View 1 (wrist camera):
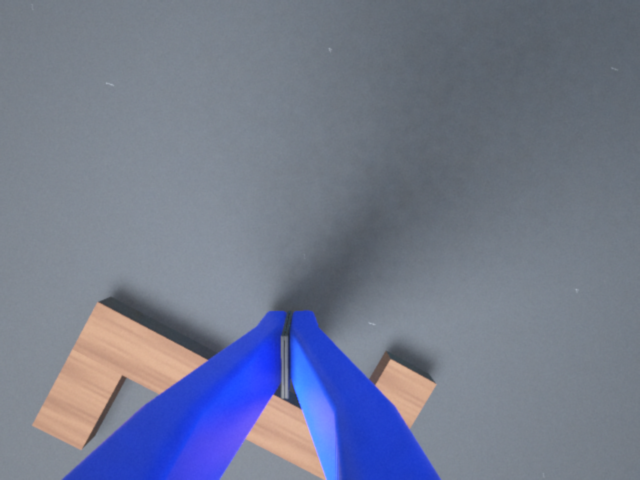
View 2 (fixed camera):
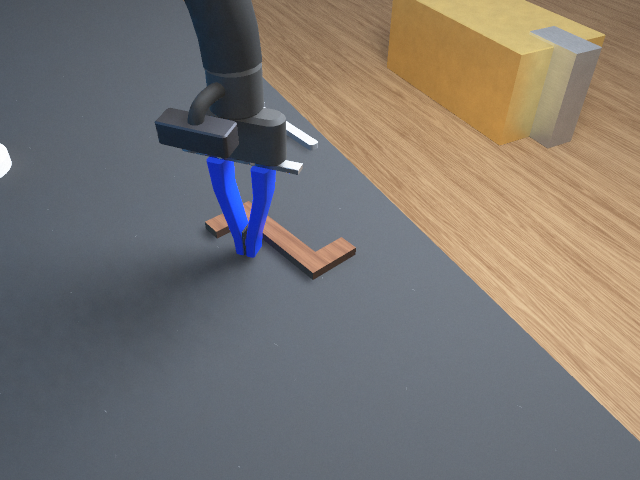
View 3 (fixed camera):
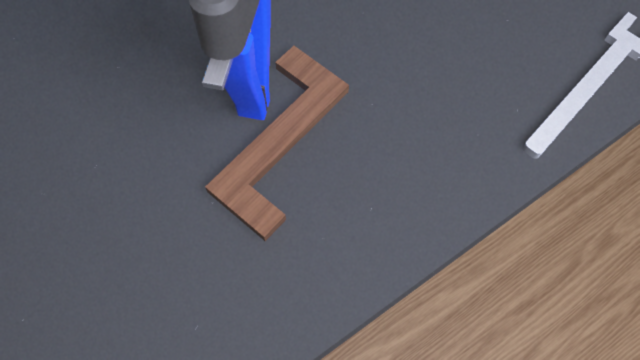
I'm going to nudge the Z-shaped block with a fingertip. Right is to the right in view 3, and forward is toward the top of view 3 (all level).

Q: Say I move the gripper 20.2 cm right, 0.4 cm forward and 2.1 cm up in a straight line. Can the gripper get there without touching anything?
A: No.
